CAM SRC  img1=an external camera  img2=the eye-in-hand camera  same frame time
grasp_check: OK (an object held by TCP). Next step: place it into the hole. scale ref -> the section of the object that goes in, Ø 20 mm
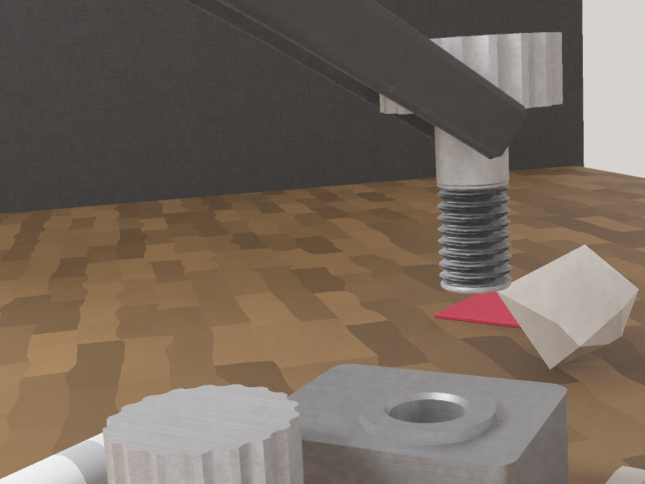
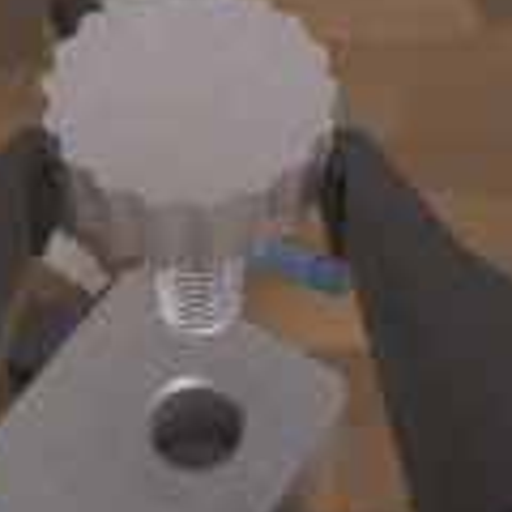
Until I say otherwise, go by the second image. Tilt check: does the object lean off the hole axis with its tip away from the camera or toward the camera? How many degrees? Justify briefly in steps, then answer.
Tip at (196, 296)
50 mm back along its center line: (190, 150)
If it were straight, that would be at (190, 150)
The difference has a component of 0.0 px away from the camera
At about 4.55 px/mm, that's 0.0 / 4.55 = 0.0 mm
Its rear end leans asin(0.0 / 50) = 0° that way
Answer: 0°
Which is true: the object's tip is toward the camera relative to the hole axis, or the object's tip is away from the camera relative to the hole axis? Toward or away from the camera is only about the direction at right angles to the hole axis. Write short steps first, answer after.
The second image: tip at (196, 296), hole at (195, 424)
The first image: tip at (475, 285), hole at (427, 407)
Let g be the gap along the axis, d the offset away from the second image's camera, and s the offset to the right in the second image
s ≈ 1.6 mm
In the second image it looks 26.9 mm out along the axis: 0.4 g + 0.92 d - 0.01 s = 26.9
In the first image it looks 32.6 mm out along the axis: 0.94 g + 0.09 d - 0.33 s = 32.6
Solving: g = 33.9 mm, d = 14.5 mm
Answer: away
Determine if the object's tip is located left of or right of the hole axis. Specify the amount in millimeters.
1.6 mm right
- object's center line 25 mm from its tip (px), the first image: (473, 195)
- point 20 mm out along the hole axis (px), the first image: (424, 338)
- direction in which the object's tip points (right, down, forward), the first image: [0.06, 0.98, 0.18]
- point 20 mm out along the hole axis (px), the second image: (193, 388)
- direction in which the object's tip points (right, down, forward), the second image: [0.00, 0.65, 0.76]
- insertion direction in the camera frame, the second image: [0.00, 0.65, 0.76]
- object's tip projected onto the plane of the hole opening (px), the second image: (199, 368)
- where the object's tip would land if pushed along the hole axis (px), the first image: (479, 403)
